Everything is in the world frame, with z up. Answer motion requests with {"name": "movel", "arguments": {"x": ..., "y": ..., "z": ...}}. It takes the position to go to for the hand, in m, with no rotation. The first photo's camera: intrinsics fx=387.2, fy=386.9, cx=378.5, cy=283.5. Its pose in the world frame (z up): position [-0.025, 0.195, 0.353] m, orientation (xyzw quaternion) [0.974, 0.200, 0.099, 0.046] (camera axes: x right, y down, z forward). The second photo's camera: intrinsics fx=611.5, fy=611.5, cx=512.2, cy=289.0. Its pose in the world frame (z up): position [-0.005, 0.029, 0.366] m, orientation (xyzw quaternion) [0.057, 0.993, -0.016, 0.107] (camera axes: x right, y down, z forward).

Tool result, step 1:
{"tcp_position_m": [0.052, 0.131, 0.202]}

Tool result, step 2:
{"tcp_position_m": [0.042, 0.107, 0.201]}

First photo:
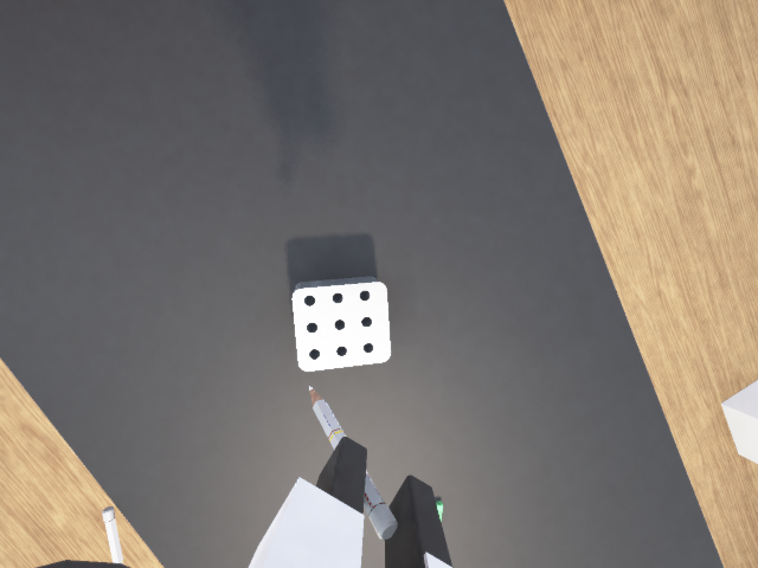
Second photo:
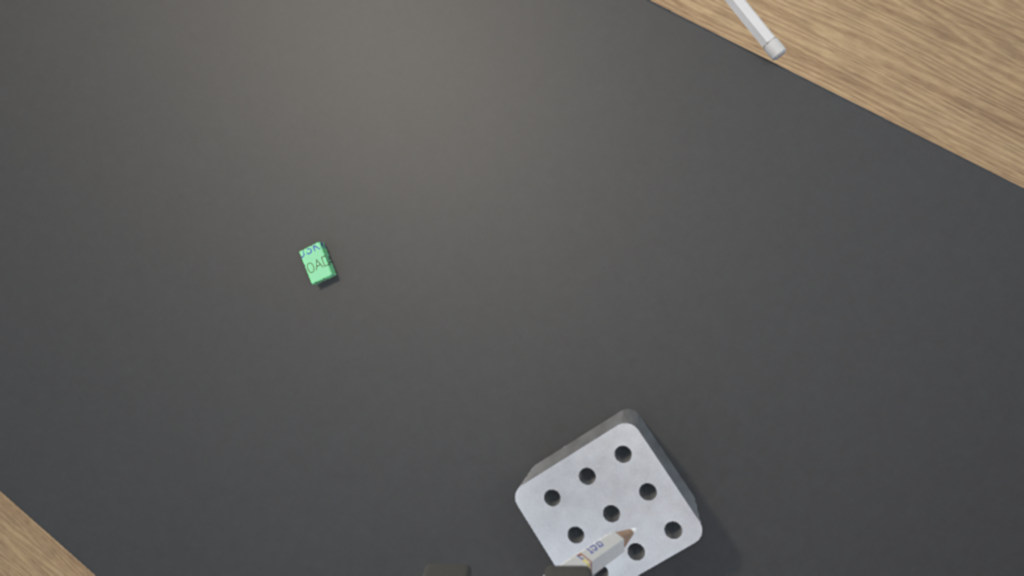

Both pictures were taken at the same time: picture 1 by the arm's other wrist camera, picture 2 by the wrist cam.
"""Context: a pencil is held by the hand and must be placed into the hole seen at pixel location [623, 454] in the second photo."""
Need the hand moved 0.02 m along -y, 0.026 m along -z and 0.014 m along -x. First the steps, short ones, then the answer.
Now at [0.042, 0.107, 0.201]
Move by [-0.014, -0.020, -0.026]
x: 0.042 - 0.014 = 0.028
y: 0.107 - 0.020 = 0.087
z: 0.201 - 0.026 = 0.175
=> {"name": "movel", "arguments": {"x": 0.028, "y": 0.087, "z": 0.175}}

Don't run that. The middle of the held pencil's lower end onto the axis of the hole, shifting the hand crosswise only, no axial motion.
{"name": "movel", "arguments": {"x": 0.049, "y": 0.100, "z": 0.201}}
